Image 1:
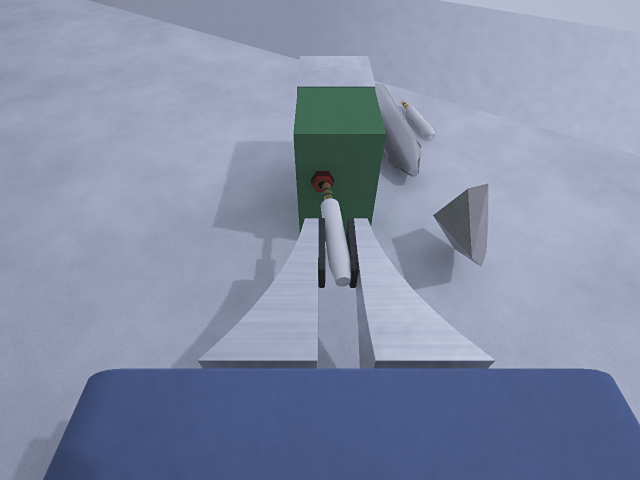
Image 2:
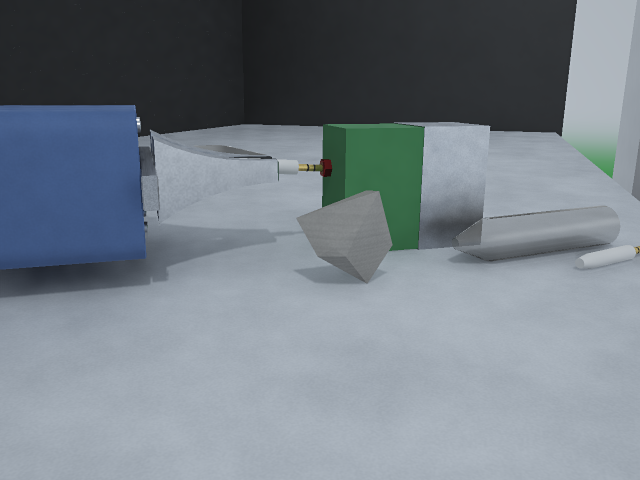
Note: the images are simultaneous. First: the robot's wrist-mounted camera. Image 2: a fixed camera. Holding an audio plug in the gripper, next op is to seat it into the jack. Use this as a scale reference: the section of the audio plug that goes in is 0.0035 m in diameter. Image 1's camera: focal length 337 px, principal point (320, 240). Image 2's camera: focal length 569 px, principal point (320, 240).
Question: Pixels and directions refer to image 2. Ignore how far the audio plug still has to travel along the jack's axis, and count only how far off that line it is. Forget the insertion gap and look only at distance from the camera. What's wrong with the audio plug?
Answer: Too close to the camera.

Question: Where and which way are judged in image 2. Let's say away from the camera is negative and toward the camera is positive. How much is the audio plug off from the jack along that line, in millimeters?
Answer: +1.5 mm

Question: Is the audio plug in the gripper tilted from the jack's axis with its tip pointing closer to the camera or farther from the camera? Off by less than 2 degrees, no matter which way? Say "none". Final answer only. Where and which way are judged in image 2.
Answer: Farther

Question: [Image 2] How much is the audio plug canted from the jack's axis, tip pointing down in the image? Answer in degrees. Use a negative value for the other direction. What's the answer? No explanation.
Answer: +3

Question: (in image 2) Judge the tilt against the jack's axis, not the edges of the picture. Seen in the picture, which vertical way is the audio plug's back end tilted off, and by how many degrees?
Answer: Up, 3°
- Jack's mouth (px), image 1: (322, 185)
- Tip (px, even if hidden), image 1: (326, 185)
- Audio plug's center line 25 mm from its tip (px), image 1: (333, 224)
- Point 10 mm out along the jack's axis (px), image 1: (322, 200)
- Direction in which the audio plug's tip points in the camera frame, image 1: [-0.09, -0.69, 0.72]
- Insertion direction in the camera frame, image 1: [0.00, -0.74, 0.67]
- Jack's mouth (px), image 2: (321, 167)
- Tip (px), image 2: (322, 168)
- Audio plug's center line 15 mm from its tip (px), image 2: (294, 167)
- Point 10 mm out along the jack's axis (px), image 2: (302, 168)
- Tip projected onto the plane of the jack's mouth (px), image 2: (322, 168)
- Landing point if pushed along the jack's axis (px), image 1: (326, 184)

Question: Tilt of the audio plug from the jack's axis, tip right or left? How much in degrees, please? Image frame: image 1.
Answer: 5 degrees left

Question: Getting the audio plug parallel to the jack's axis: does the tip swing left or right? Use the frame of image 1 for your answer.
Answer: Right
